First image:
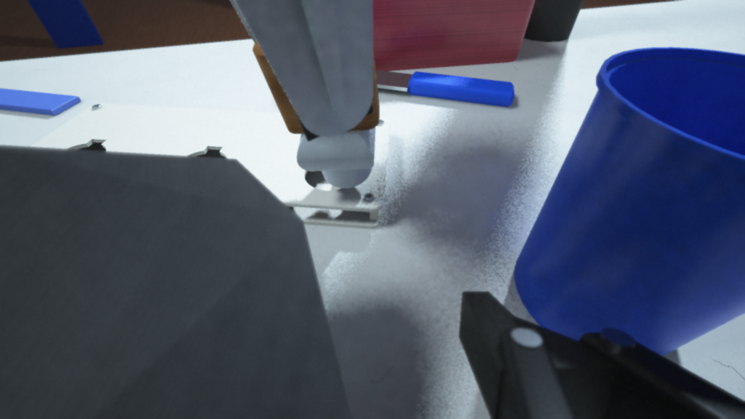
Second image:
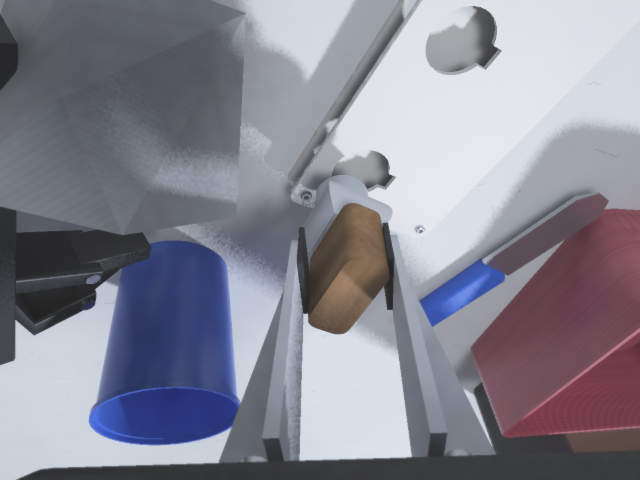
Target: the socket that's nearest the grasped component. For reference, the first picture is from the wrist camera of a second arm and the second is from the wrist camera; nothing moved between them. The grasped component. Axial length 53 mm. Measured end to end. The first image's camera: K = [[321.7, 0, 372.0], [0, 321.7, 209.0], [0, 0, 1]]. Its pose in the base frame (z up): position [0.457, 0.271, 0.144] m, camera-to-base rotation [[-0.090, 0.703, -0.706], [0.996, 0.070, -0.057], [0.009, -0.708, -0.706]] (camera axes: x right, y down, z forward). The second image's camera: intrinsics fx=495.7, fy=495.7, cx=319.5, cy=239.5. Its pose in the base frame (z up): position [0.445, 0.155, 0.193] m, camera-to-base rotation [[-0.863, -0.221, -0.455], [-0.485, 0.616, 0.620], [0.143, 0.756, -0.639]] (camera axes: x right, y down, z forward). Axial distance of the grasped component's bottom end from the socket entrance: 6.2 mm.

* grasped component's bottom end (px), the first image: (347, 169)
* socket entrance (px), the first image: (330, 173)
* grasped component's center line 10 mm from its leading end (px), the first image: (342, 151)
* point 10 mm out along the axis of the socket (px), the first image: (328, 153)
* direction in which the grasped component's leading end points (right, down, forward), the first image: [0.11, 0.54, 0.84]
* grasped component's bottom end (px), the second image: (341, 196)
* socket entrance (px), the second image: (360, 173)
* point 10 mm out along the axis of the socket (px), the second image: (366, 192)
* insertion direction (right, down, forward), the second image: [-0.14, -0.76, 0.64]
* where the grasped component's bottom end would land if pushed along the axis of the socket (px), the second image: (339, 184)
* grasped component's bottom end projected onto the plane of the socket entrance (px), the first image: (348, 181)
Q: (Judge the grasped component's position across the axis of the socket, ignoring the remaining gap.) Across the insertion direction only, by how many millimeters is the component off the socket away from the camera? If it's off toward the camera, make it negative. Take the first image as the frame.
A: -6.3 mm
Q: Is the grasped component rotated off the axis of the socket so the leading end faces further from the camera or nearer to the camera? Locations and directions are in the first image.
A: further
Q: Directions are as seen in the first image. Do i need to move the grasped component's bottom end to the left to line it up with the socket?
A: yes
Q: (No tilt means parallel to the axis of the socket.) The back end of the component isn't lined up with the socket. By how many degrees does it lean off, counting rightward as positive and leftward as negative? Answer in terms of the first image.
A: -8.3°
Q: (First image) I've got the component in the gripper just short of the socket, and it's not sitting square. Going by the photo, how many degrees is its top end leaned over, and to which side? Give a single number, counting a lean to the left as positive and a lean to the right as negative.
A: 8.3°
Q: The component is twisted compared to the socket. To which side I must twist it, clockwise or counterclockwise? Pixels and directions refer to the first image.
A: Clockwise
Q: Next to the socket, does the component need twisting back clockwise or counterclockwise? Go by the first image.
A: clockwise
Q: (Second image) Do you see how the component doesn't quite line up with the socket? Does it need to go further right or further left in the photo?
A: It needs to go further right.
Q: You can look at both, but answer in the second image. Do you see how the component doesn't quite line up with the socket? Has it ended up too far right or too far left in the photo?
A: It's ended up too far left.
